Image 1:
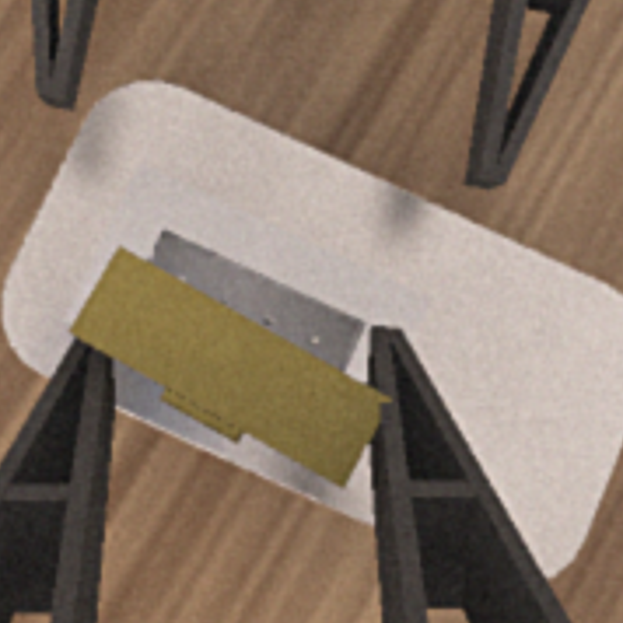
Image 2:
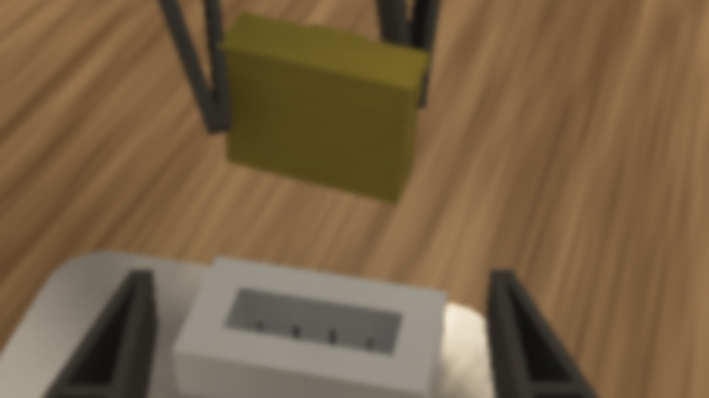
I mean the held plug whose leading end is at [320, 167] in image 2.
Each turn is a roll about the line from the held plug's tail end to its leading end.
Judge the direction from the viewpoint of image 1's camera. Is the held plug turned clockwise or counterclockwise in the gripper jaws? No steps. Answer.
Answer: Clockwise
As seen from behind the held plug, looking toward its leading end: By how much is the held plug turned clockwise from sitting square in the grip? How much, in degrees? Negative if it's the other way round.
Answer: 29
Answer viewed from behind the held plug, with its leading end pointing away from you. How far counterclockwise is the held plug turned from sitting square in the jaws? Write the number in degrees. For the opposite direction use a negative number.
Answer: -29
